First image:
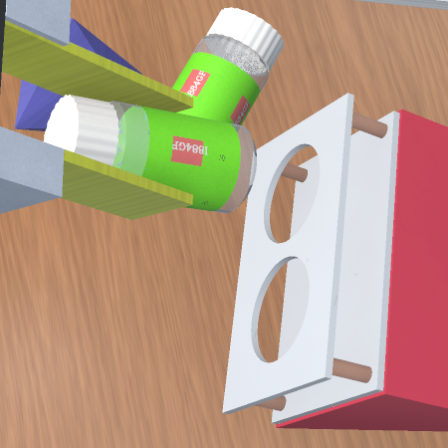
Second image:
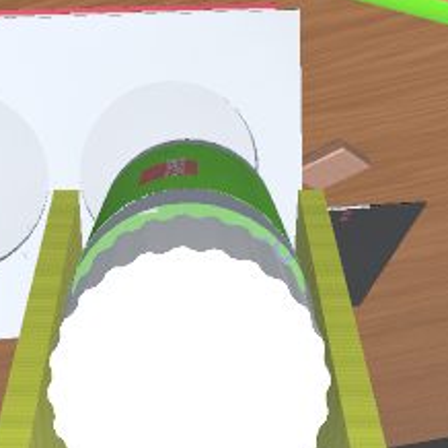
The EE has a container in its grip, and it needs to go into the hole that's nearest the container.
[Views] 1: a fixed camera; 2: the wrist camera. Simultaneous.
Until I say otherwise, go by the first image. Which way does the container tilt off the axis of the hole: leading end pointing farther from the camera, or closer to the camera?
farther

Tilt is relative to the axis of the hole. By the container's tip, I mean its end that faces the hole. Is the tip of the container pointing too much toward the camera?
No

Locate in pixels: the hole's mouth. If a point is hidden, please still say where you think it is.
(291, 193)

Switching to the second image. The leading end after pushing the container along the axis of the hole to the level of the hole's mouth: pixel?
(170, 190)

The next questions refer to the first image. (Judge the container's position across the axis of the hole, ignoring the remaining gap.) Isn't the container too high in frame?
Yes

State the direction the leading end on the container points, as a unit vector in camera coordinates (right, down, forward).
[0.78, 0.17, 0.61]

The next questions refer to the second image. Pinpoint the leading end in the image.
(188, 222)

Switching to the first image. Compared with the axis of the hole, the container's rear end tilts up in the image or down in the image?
down

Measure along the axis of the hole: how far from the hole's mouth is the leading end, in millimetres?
22.4 mm

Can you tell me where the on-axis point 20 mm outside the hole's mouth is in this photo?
(238, 175)

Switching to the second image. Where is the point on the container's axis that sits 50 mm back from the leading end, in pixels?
(188, 350)

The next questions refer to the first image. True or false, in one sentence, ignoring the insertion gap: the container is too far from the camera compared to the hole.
False, it is not too far from the camera.

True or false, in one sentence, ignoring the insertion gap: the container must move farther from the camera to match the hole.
True, it must move farther from the camera.

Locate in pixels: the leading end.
(237, 169)

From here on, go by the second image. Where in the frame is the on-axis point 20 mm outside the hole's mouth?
(185, 195)

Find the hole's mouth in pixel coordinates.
(170, 170)

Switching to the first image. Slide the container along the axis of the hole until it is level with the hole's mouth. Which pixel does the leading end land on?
(297, 189)

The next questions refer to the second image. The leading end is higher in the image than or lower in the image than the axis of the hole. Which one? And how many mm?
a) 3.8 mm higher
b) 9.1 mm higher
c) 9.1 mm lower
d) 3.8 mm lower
d

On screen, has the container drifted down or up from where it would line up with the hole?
Down
